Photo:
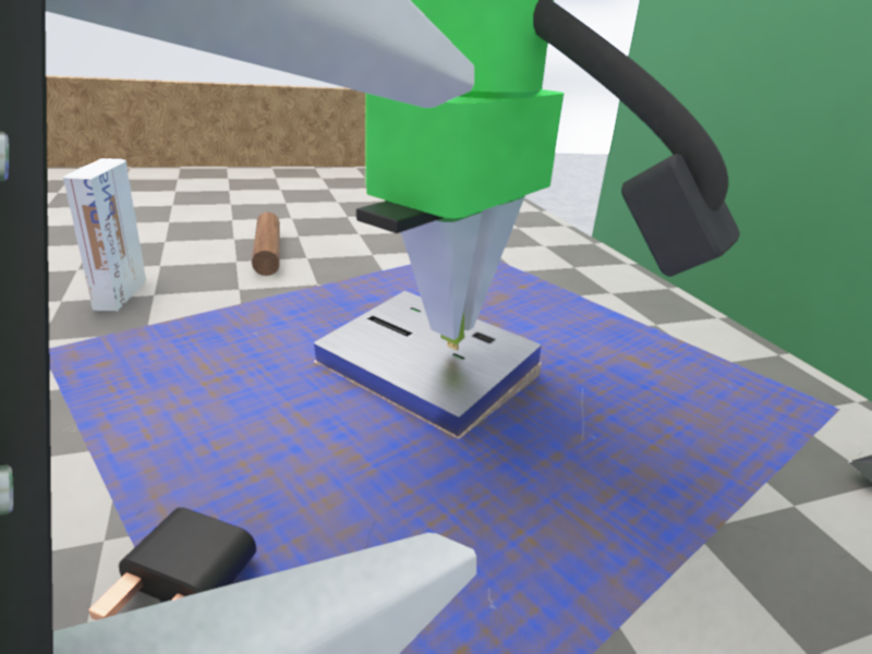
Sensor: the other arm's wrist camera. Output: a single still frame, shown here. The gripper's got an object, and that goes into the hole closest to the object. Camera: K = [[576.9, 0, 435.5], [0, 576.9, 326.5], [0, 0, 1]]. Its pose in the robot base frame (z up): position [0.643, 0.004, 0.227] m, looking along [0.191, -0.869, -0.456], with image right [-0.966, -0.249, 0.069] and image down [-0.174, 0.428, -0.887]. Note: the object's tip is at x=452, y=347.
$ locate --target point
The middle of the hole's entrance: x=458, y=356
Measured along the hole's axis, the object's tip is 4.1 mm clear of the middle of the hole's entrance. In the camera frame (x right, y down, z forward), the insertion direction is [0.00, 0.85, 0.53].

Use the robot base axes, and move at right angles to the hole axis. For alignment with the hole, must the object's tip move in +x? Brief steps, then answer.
Move right ≈ 3.5 mm, along [-0.98, -0.21, 0.06]
Move away from the camera ≈ -2.8 mm, along [0.21, -0.97, 0.09]
x: 3.5 × -0.98 + -2.8 × 0.21 = -4.0 mm
Answer: no

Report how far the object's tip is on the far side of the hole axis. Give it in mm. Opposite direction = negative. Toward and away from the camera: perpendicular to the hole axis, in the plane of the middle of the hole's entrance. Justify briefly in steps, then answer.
Tip at x=452, y=347, hole at x=458, y=356
Gap along the axis ≈ 4.1 mm
Pushed straight in, it lands at x=452, y=353
Its miss has a component of 2.7 px away from the camera
Scale that way ≈ 0.97 px/mm
Offset = 2.7 / 0.97 = 2.8 mm
Answer: 2.8

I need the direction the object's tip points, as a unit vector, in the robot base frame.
[-0.08, -0.18, -0.98]

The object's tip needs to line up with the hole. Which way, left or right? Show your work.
Tip at x=452, y=347, hole at x=458, y=356
Gap along the axis ≈ 4.1 mm
Pushed straight in, it lands at x=452, y=353
Its miss has a component of 5.9 px left
Scale that way ≈ 1.7 px/mm
Offset = 5.9 / 1.7 = 3.5 mm
Answer: right

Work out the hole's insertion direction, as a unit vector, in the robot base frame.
[-0.04, -0.10, -0.99]

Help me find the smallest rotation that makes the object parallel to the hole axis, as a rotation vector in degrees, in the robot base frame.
[5, -2, 0]

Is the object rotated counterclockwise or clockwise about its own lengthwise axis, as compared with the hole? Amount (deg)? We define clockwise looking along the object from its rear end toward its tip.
Can't tell exactly from this view: somewhere between 12° clockwise and 20° counterclockwise. A closer look or another angle would help.

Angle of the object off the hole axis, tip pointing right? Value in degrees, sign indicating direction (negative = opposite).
3
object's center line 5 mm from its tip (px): x=452, y=341
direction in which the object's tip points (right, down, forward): [0.05, 0.81, 0.59]
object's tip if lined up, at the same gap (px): x=458, y=350
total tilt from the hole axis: 5°
